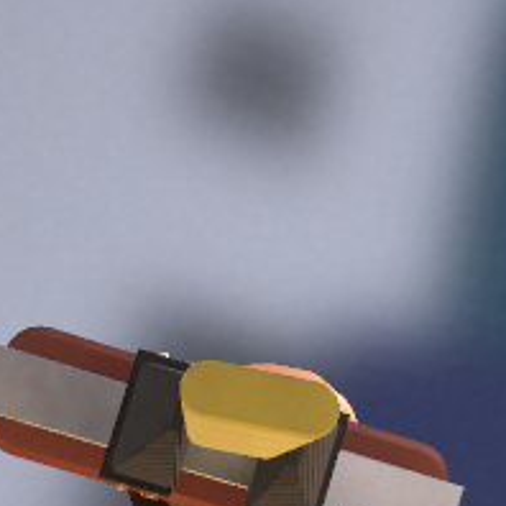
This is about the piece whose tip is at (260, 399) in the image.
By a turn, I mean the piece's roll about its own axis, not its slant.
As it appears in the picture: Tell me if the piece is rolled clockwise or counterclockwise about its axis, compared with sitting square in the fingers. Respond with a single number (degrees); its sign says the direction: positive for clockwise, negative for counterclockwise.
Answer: -6
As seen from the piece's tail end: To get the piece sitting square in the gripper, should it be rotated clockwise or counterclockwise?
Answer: counterclockwise
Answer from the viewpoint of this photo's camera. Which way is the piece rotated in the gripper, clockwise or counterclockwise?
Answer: counterclockwise
